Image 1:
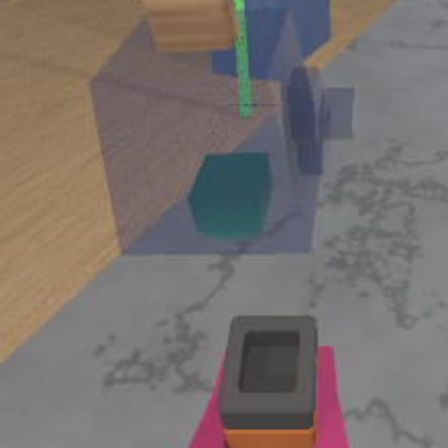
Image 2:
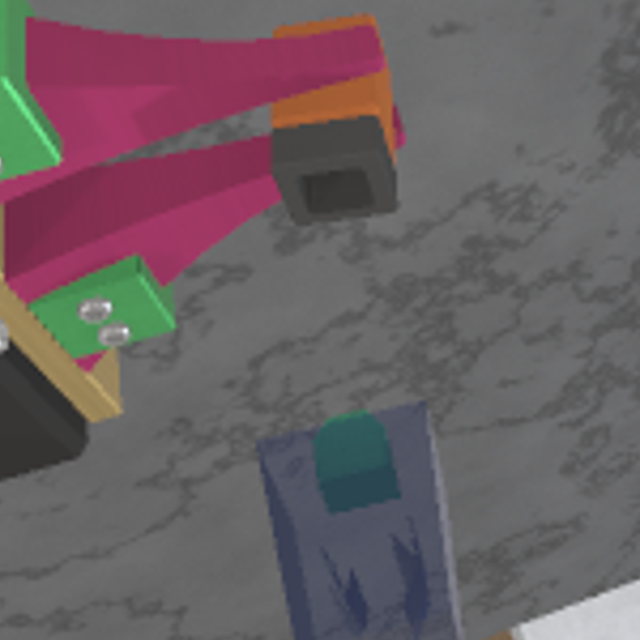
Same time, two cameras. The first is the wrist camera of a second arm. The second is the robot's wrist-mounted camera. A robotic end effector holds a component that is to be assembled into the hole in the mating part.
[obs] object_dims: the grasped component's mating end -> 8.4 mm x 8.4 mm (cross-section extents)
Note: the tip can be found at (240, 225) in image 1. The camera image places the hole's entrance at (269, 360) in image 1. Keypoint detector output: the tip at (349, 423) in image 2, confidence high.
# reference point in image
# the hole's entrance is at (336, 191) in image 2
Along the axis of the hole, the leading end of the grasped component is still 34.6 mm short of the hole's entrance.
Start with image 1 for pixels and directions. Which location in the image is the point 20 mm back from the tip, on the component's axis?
(212, 99)
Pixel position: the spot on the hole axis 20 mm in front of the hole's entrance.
(259, 294)
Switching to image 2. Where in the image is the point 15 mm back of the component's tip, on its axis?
(368, 544)
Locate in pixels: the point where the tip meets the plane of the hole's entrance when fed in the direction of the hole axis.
(343, 184)
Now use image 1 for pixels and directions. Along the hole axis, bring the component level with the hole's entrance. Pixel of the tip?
(262, 351)
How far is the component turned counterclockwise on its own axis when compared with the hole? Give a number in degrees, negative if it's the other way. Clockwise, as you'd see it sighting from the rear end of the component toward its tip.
-3
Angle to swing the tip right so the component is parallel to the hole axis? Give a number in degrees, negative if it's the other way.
-2
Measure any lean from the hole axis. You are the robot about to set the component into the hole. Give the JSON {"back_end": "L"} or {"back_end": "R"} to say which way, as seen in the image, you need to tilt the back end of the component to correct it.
{"back_end": "R"}
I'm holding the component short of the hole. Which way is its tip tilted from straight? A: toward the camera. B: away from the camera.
A
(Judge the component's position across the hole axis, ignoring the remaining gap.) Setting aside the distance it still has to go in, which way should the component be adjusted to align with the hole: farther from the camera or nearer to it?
Nearer
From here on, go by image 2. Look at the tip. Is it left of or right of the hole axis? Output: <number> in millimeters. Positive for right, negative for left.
1.1
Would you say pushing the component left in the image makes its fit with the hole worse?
No
